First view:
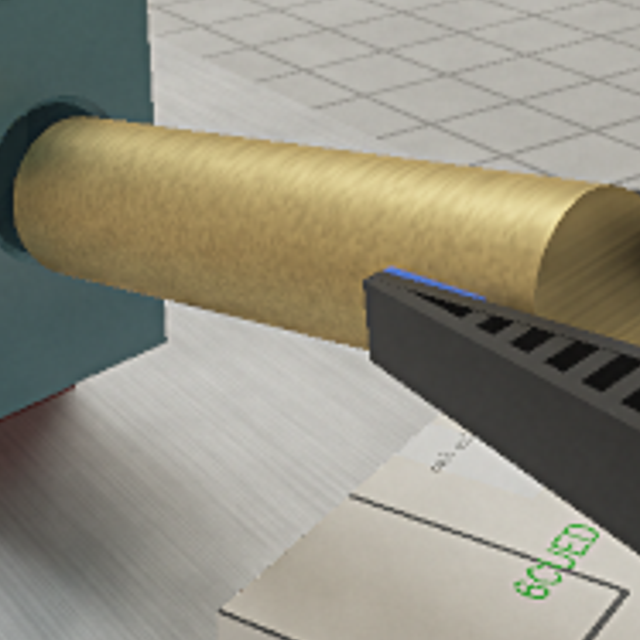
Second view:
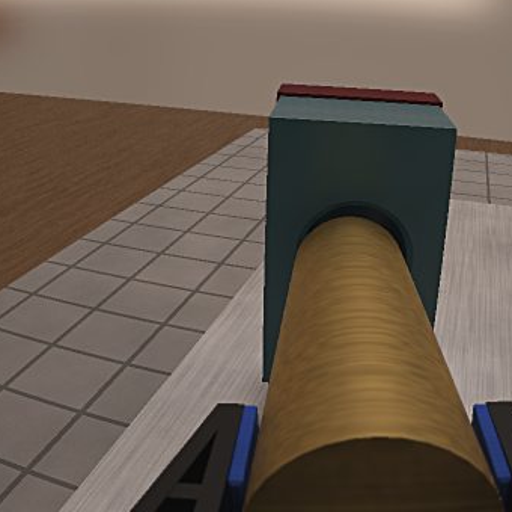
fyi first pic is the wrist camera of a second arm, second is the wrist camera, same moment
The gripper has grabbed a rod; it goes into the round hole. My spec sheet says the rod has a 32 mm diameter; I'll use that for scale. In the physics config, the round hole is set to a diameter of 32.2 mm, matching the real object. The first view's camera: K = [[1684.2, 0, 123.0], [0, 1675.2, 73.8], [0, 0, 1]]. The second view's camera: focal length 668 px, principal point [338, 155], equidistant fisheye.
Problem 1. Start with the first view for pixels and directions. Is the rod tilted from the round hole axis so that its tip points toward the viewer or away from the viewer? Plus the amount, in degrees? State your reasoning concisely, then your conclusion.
If it were straight, the rod would be seen about 42° from end-on
It's seen about 38° from end-on
Its tail end leans 42 - 38 = 4° toward the viewer, so its tip points away from the viewer
Answer: 4° away
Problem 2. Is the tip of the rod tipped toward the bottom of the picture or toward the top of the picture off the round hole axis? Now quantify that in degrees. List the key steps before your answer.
Tip at [78, 195]
50 mm back along its center line: [250, 228]
If it were straight, that would be at [253, 267]
The difference has a component of 34.7 px toward the top of the picture
At about 5.62 px/mm, that's 34.7 / 5.62 = 6.2 mm
Its tail end leans asin(6.2 / 50) = 7° that way, so its tip points toward the bottom of the picture
Answer: 7° down
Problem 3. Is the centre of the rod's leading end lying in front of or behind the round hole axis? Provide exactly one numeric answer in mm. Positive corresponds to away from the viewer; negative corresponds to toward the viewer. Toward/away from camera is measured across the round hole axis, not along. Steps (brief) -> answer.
The first view: tip at [78, 195], round hole at [55, 180]
The second view: tip at [349, 270], round hole at [354, 257]
Let g be the gap along the axis, d the offset away from the first view's camera, and s the offset downward in the first view
s ≈ 1.0 mm
In the first view it looks 5.4 mm out along the axis: 0.66 g + 0.75 d = 5.4
In the second view it looks -1.7 mm across the axis (right is positive): 0.76 d - 0.65 s = -1.7
Solving: g = 9.8 mm, d = -1.4 mm
Answer: -1.4
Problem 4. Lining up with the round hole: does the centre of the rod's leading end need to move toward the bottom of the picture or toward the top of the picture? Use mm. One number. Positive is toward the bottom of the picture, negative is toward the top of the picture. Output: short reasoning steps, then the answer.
Tip at [78, 195], round hole at [55, 180]
Gap along the axis ≈ 9.6 mm
Pushed straight in, it lands at [49, 183]
Its miss has a component of 5.0 px toward the bottom of the picture
Scale that way ≈ 4.88 px/mm
Offset = 5.0 / 4.88 = 1.0 mm
Answer: -1.0
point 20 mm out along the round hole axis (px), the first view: [118, 206]
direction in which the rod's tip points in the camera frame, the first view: [-0.63, -0.06, 0.78]
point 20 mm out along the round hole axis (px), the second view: [355, 285]
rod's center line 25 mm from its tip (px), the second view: [351, 297]
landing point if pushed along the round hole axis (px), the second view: [348, 257]
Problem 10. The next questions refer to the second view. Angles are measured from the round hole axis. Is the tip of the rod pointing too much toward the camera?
No
